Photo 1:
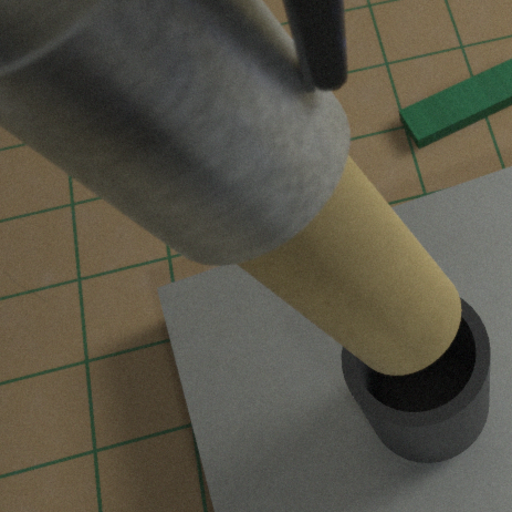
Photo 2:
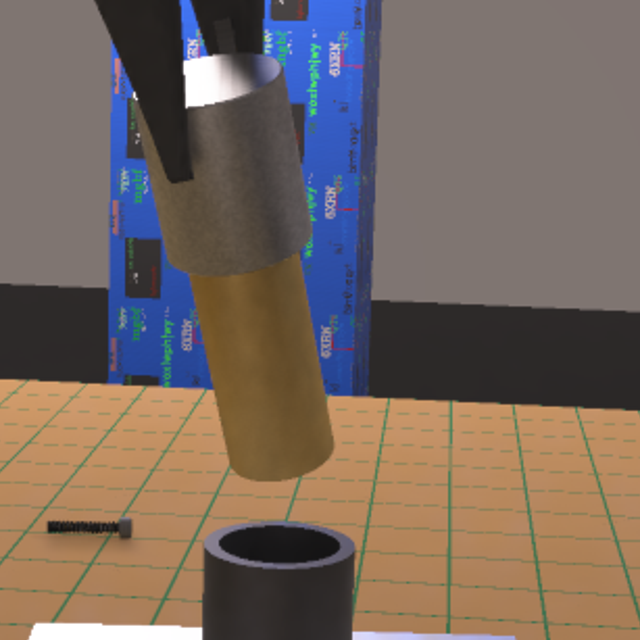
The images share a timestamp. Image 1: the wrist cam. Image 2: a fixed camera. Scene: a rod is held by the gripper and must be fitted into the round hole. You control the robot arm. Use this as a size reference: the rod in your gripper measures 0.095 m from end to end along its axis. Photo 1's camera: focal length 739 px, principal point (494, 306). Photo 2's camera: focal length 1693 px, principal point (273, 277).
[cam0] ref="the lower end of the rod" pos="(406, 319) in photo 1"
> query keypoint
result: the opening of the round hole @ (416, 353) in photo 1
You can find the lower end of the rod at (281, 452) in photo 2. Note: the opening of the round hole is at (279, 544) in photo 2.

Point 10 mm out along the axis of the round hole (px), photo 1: (412, 339)
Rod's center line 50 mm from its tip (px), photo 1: (274, 190)
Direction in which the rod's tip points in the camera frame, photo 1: [0.32, 0.42, 0.85]
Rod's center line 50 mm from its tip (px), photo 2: (244, 265)
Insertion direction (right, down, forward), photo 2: [-0.03, 0.99, 0.16]
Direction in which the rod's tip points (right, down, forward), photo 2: [0.17, 0.89, 0.42]
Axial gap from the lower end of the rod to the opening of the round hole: 23 mm
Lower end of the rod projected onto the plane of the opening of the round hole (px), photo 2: (279, 544)
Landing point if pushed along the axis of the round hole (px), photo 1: (415, 353)
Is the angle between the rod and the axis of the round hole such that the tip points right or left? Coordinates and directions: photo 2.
Right
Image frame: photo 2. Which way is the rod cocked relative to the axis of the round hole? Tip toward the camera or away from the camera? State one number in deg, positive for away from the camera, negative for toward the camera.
17
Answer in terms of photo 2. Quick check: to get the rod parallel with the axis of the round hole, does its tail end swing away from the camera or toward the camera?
Away
